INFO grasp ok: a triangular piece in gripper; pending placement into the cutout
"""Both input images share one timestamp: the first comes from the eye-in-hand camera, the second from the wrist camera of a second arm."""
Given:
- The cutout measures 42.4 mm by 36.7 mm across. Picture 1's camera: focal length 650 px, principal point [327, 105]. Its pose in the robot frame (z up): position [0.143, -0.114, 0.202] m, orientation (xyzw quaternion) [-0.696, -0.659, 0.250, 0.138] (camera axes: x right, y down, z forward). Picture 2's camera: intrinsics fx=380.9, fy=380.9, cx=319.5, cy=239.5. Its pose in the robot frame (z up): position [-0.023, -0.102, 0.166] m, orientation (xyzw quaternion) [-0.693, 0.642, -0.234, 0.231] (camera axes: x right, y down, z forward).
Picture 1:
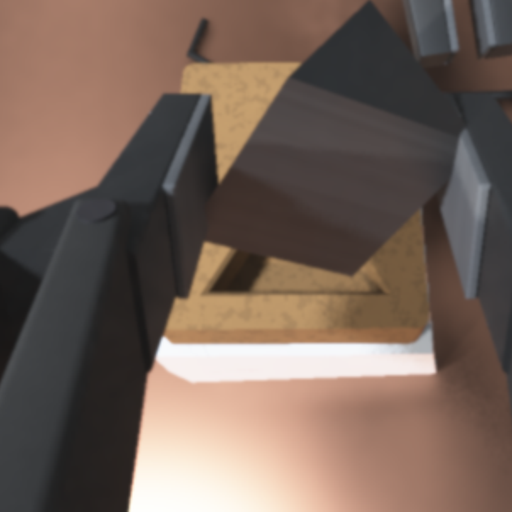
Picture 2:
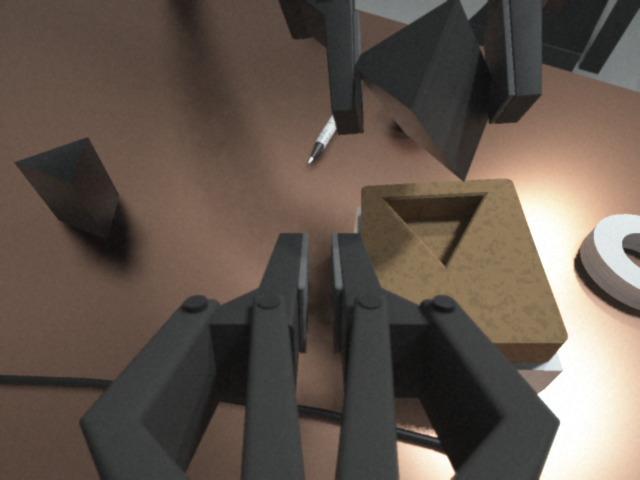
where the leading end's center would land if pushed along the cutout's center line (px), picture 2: [442, 204]
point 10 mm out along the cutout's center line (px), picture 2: [439, 200]
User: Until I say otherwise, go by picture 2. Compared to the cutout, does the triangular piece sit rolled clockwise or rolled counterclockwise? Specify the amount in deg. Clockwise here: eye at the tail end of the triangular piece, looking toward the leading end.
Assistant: 0°
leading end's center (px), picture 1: [272, 214]
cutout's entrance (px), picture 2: [437, 217]
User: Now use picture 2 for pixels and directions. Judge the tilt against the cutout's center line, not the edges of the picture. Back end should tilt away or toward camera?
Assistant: away
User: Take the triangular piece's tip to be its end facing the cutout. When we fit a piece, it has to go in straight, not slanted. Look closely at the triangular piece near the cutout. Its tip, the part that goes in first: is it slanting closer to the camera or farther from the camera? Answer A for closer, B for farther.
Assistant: B
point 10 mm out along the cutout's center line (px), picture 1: [294, 227]
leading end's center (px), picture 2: [453, 135]
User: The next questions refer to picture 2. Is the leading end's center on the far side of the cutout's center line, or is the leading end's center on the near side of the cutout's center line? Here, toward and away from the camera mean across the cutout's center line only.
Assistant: far side
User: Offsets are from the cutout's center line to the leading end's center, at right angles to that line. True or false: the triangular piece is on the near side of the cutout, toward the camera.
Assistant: False
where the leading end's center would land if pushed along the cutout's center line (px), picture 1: [282, 270]
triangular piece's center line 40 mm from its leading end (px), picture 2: [404, 60]
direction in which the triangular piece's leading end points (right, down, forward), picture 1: [-0.47, 0.65, 0.59]
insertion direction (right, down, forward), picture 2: [0.14, 0.62, 0.77]
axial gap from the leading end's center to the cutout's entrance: 3.5 cm
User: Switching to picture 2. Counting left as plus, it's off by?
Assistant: -1 mm
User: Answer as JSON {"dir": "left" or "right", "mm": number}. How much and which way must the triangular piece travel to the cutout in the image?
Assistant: {"dir": "left", "mm": 1}
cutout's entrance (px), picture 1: [296, 242]
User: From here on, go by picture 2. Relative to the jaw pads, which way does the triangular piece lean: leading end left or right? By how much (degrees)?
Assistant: right, 28°
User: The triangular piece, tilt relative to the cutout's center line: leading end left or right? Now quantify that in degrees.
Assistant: right, 24°
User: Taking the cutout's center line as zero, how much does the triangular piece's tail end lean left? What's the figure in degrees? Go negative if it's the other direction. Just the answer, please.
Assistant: +24
